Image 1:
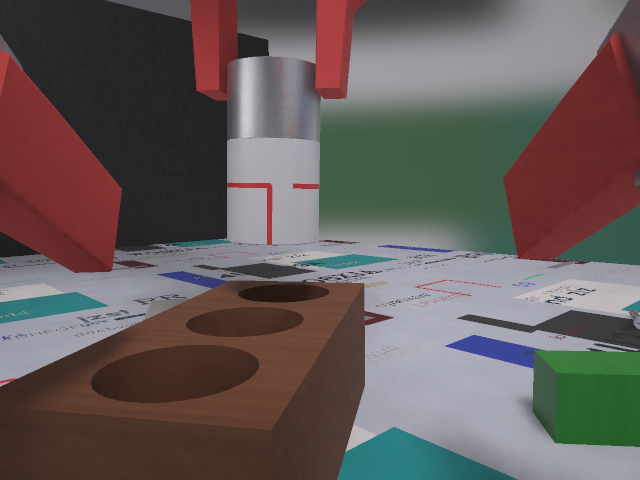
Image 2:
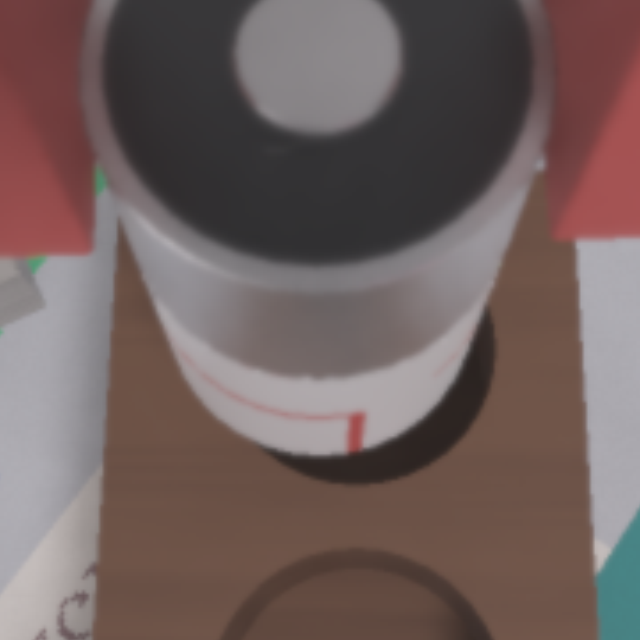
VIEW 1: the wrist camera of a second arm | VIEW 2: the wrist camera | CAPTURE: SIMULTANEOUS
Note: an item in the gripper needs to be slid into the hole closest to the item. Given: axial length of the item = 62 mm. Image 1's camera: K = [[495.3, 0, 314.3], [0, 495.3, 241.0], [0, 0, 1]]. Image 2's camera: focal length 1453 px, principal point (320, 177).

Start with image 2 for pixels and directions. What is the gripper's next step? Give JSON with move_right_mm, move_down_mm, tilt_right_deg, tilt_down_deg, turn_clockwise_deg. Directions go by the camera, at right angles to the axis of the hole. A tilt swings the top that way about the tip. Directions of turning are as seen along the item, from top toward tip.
{"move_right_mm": 3.6, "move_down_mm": -0.2, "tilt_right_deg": -2, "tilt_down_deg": 0, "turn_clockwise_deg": 0}
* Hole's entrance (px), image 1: (284, 292)
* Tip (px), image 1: (273, 240)
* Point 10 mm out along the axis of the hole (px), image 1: (283, 265)
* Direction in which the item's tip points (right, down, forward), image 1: [-0.02, 0.99, 0.11]
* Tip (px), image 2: (320, 302)
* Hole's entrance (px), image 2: (356, 345)
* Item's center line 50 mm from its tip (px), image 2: (318, 121)
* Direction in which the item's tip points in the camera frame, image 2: [0.00, 0.35, 0.94]
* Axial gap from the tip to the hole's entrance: 19.2 mm
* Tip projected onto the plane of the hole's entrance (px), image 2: (326, 346)
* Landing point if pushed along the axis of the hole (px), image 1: (274, 292)
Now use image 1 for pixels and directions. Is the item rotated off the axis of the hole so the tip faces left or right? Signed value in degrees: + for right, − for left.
-2
